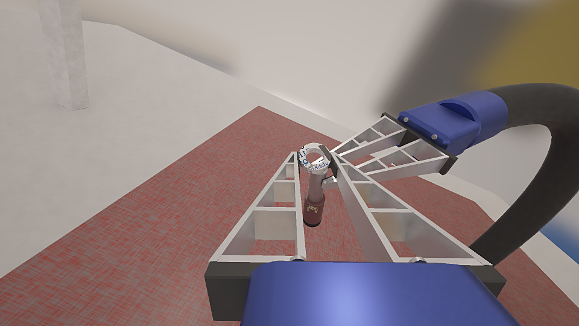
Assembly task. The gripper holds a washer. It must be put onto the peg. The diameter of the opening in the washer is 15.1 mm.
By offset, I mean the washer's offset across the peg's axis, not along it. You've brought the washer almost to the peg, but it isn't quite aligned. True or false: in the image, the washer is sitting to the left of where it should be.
True

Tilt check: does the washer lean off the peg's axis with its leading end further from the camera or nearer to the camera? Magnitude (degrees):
14° further

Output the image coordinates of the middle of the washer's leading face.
(314, 160)

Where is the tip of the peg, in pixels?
(319, 167)

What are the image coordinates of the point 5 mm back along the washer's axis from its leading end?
(314, 156)

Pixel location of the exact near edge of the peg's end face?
(318, 171)

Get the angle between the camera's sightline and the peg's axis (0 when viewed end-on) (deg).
45

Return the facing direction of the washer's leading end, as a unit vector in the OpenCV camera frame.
[-0.01, 0.52, 0.85]

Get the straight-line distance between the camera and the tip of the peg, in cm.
17.9 cm

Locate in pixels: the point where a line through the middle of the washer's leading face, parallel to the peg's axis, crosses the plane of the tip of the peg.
(313, 166)

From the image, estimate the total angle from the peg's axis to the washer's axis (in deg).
14
